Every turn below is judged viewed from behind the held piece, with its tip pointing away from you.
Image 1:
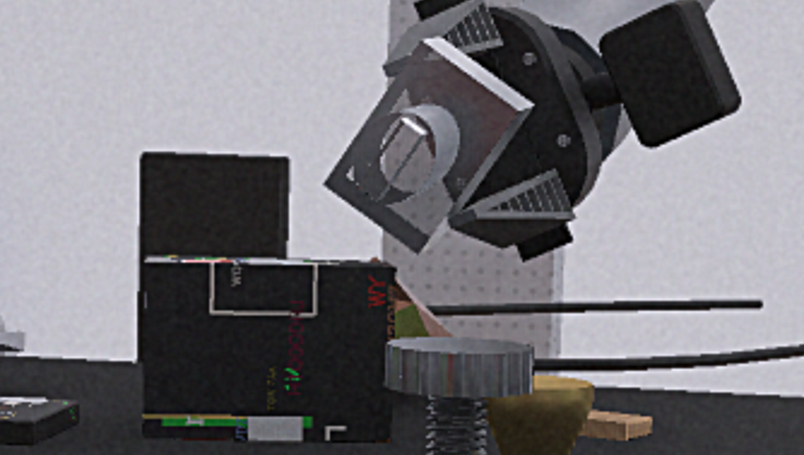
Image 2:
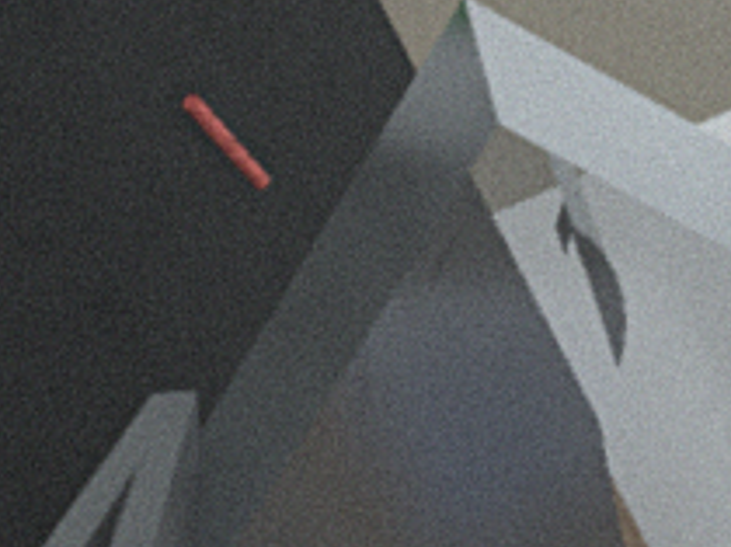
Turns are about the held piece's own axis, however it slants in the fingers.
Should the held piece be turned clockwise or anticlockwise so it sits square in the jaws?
anticlockwise

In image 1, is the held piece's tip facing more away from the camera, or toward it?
toward
